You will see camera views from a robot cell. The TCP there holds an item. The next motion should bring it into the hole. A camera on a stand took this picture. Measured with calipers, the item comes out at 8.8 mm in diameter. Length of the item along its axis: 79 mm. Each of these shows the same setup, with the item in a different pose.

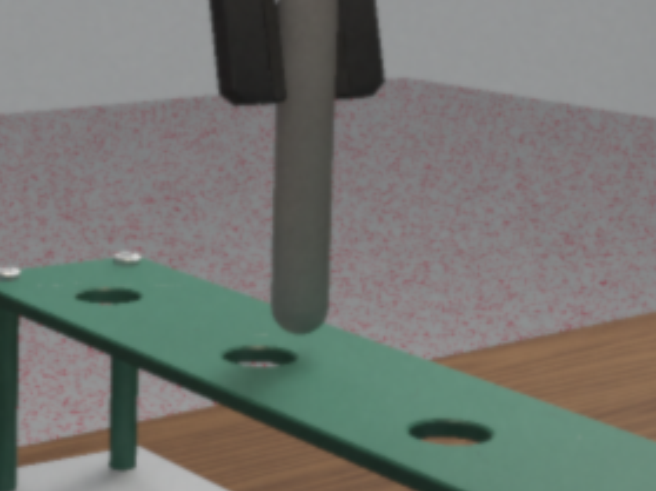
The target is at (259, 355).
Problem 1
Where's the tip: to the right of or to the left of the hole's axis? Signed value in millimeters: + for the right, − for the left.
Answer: 6

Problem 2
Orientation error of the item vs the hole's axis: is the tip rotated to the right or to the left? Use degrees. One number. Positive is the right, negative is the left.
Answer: 0

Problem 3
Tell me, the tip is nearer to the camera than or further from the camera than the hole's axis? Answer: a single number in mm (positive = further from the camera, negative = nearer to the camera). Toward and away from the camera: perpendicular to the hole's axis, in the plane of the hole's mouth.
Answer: 3

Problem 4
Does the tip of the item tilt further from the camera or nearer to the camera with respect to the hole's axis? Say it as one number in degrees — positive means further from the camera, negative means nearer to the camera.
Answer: 0

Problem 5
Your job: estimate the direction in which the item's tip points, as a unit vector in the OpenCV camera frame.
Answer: [-0.02, 1.00, 0.08]

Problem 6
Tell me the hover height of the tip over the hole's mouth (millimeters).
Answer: 3 mm

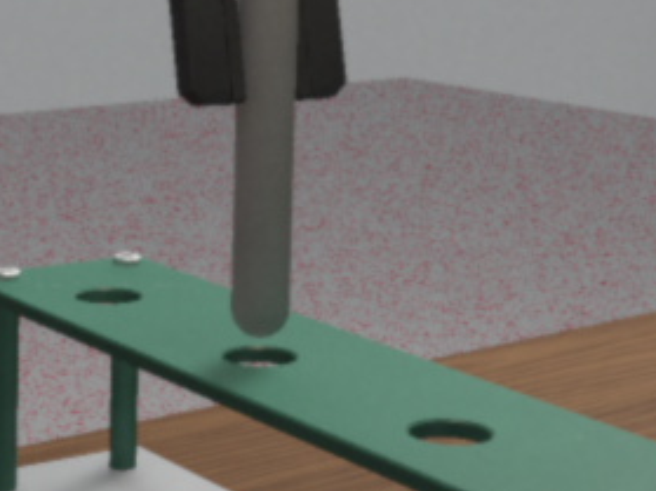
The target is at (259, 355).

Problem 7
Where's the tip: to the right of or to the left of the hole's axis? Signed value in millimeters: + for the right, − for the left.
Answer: 0

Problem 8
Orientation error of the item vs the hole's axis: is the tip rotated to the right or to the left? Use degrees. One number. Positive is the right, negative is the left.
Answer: 0

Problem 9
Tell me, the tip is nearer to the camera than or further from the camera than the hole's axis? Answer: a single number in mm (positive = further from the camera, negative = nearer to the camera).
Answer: 0

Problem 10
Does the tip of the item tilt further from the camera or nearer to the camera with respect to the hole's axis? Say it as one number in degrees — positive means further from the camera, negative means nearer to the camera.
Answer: 0

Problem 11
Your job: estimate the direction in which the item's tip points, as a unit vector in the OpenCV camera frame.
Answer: [-0.02, 1.00, 0.08]

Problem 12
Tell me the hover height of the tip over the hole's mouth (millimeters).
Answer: 3 mm

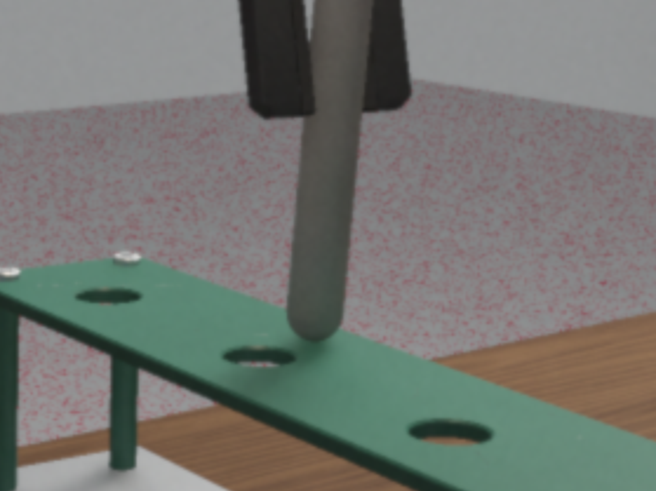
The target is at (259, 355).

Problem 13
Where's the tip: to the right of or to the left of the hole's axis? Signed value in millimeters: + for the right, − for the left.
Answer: 8

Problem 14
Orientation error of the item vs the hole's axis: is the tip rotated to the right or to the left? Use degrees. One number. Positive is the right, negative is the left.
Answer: -3

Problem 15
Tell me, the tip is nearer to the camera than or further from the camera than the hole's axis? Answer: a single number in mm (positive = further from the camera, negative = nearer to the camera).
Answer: 9

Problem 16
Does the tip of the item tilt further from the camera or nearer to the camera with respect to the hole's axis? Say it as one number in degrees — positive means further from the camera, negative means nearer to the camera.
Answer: 2

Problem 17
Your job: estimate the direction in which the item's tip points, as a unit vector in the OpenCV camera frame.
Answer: [-0.08, 0.99, 0.12]

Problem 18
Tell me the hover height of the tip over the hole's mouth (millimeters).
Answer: 0 mm

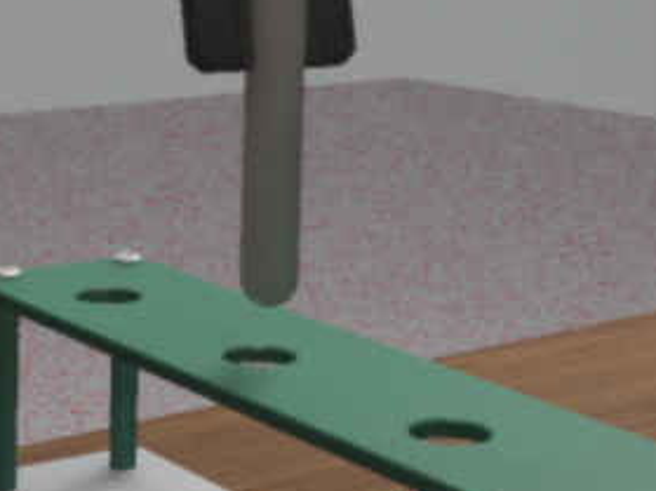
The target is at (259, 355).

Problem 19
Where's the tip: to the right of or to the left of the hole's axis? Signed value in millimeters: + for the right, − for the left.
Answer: 1

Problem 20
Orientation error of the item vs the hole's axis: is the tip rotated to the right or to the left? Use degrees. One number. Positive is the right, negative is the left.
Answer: 0

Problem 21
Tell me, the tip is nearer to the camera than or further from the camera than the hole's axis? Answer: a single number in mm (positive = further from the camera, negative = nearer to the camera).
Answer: -2

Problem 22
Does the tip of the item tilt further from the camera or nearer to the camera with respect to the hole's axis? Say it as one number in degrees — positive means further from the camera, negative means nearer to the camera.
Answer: 0

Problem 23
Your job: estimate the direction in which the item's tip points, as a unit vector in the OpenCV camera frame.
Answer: [-0.02, 1.00, 0.08]

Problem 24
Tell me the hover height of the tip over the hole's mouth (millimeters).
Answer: 8 mm

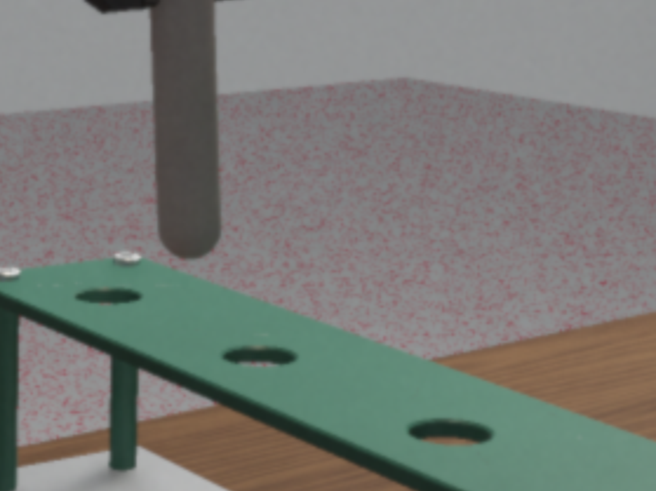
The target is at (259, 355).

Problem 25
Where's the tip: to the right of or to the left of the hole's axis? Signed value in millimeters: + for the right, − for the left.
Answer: -10

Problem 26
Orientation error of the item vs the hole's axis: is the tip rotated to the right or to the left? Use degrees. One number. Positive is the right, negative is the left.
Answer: 3

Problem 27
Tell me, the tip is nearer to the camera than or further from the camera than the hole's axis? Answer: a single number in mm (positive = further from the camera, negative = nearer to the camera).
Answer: -23

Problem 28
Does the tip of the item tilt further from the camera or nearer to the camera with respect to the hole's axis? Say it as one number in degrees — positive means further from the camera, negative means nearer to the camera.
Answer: 2

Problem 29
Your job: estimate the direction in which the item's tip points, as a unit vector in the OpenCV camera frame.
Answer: [0.03, 0.99, 0.13]

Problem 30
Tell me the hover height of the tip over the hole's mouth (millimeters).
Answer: 19 mm
